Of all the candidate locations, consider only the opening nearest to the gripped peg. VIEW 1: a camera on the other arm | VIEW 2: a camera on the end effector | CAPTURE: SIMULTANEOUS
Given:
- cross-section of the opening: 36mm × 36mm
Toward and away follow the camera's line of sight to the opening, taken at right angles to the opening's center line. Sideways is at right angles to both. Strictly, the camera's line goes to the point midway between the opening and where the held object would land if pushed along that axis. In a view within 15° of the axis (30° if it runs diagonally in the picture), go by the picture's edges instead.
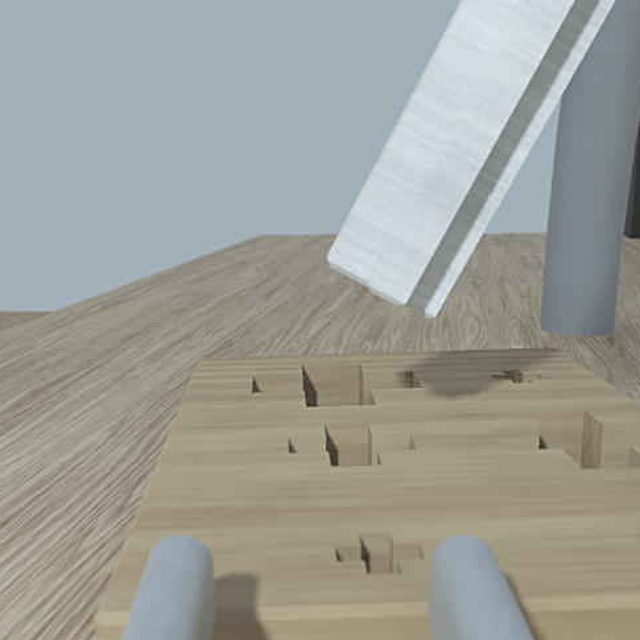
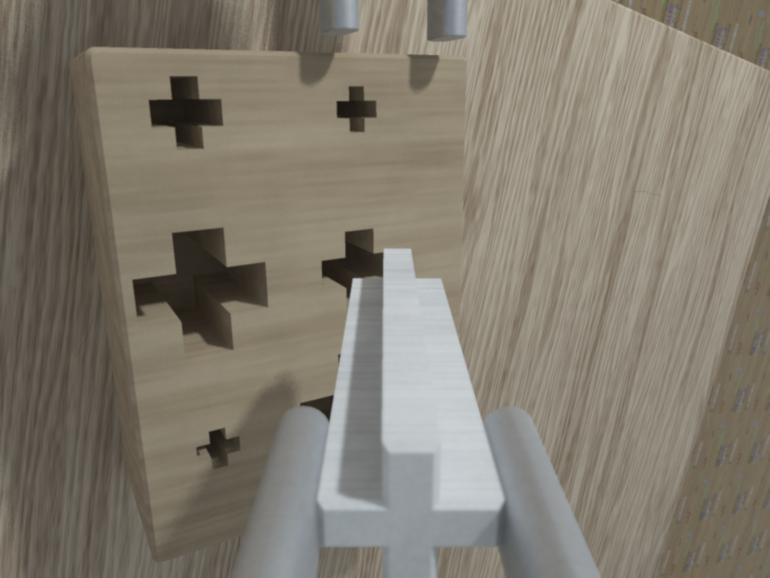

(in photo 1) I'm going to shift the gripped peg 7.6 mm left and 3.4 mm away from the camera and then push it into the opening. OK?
Not yet. Tilt the gripped peg's tail end 28.7° left and 4.1° toward the camera, pivoting on its tip. Then make that move, and push it straight in.
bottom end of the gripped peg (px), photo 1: [377, 290]
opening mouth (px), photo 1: [350, 443]
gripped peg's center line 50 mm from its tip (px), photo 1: [473, 116]
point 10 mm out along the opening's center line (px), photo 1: [350, 410]
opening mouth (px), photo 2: [360, 270]
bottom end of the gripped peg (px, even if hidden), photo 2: [396, 290]
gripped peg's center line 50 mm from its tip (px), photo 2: [400, 342]
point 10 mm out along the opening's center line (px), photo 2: [370, 276]
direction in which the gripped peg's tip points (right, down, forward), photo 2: [0.00, -0.30, 0.95]
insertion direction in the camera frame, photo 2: [-0.48, -0.25, 0.84]
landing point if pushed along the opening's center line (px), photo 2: [344, 263]
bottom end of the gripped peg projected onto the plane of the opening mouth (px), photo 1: [377, 447]
